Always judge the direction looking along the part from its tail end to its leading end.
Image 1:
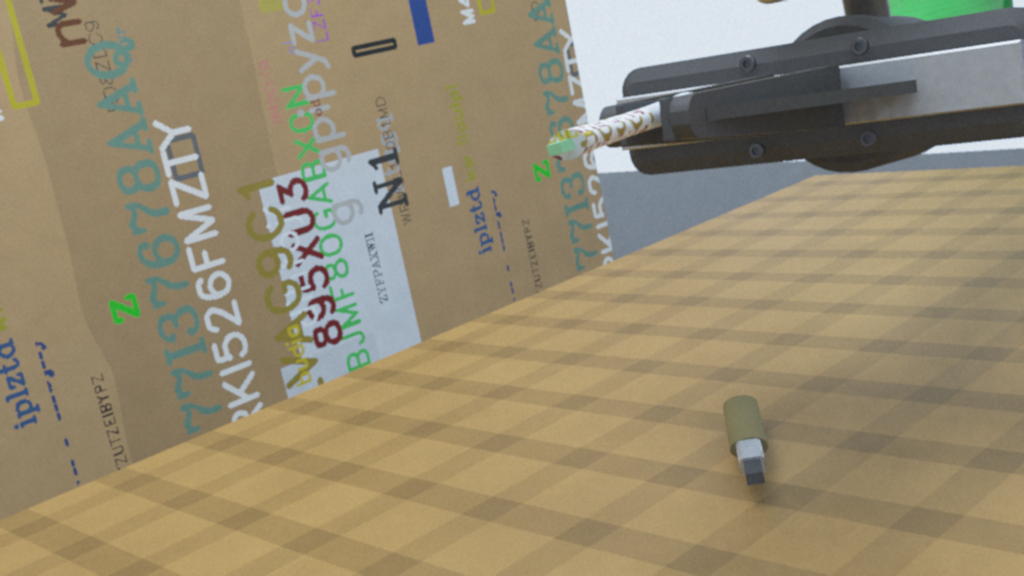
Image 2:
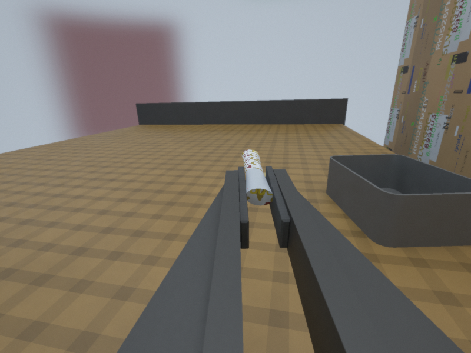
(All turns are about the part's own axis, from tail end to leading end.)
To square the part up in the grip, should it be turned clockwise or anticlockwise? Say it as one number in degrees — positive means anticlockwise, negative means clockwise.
7.2
